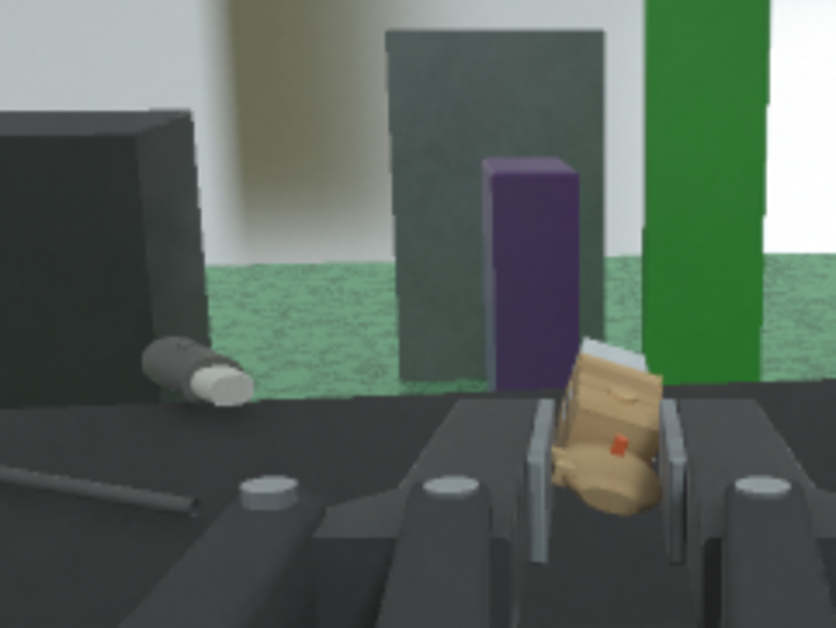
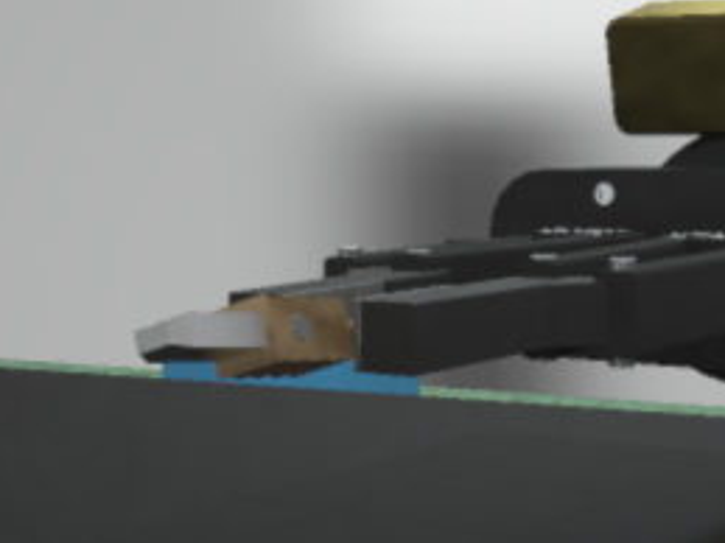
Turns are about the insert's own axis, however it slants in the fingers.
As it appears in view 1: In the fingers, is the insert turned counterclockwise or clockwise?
Clockwise
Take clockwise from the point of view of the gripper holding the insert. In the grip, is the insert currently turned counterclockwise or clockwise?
Clockwise
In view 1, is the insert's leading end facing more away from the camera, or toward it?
Away
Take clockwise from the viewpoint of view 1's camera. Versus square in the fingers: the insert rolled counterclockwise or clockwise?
Clockwise
